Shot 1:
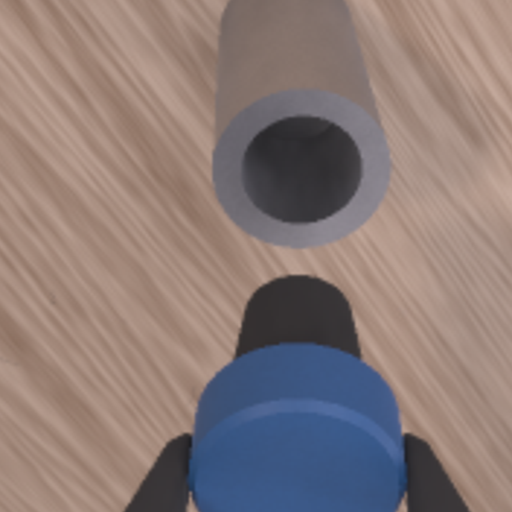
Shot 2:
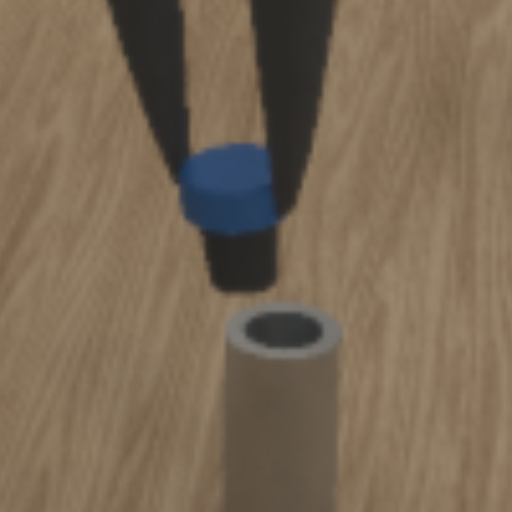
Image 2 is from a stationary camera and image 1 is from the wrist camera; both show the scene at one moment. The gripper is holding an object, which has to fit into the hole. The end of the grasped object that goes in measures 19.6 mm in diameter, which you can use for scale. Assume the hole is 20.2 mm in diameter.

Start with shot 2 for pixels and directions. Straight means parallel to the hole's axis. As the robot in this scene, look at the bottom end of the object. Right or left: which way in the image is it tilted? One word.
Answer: right

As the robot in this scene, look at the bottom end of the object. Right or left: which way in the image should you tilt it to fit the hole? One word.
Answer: left

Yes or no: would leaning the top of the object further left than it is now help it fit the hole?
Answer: no

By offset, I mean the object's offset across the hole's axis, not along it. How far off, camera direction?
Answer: 10 mm too close to the camera.

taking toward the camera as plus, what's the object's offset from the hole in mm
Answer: +10 mm

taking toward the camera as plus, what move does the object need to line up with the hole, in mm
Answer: -10 mm

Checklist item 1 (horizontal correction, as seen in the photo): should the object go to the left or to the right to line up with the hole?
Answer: Right
